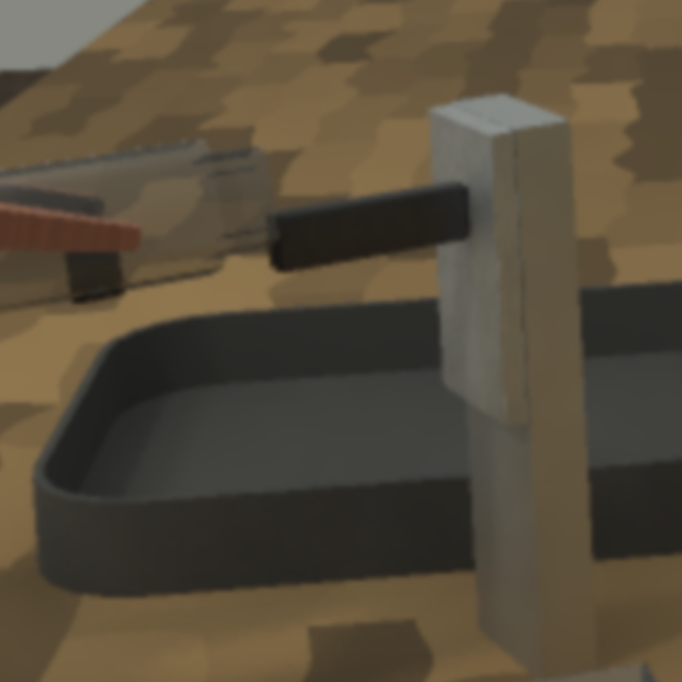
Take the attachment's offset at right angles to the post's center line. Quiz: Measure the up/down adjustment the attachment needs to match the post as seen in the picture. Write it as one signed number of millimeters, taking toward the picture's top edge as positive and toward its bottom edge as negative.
-9.0 mm
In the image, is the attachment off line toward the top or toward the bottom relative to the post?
Toward the top
